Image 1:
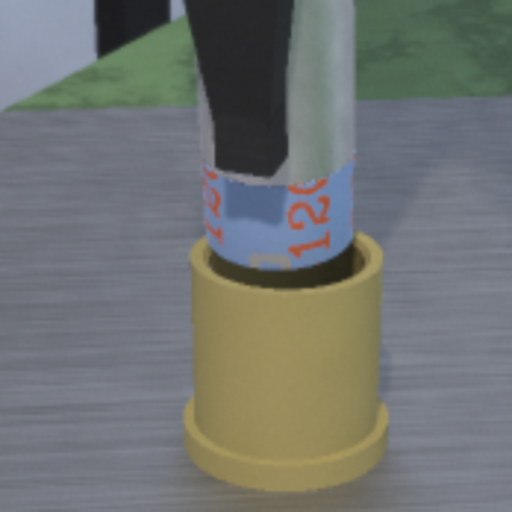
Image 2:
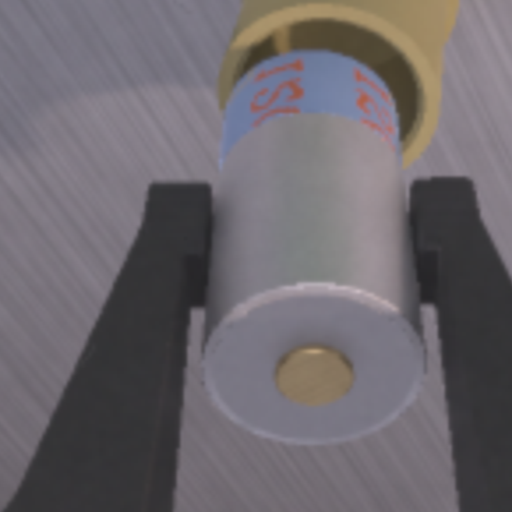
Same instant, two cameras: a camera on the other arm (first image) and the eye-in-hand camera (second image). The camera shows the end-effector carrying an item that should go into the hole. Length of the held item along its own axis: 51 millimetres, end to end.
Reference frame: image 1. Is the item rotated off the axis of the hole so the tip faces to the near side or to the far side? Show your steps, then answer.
If it were straight, the item would be seen about 68° from end-on
It's seen about 60° from end-on
Its tail end leans 68 - 60 = 8° to the near side, so its tip points to the far side
Answer: far side

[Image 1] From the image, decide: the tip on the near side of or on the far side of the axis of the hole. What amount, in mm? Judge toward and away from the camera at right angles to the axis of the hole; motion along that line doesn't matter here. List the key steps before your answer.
Image 1: tip at (279, 232), hole at (286, 254)
Image 2: tip at (310, 123), hole at (327, 101)
Let g be the gap along the axis, d the offset away from image 1's camera, and s the offset to the right in image 1
s ≈ -1.2 mm
In image 1 it looks 3.8 mm out along the axis: 0.92 g + 0.39 d = 3.8
In image 2 it looks -1.9 mm across the axis (right is positive): -0.87 d - 0.49 s = -1.9
Solving: g = 2.9 mm, d = 2.9 mm
Answer: far side, 2.9 mm
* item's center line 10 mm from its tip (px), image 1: (278, 182)
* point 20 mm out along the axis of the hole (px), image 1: (287, 145)
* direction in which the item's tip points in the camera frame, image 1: [0.02, 0.78, 0.63]
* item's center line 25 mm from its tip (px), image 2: (312, 230)
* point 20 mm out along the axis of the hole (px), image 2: (310, 184)
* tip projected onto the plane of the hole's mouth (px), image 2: (312, 112)
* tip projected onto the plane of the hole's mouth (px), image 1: (279, 248)
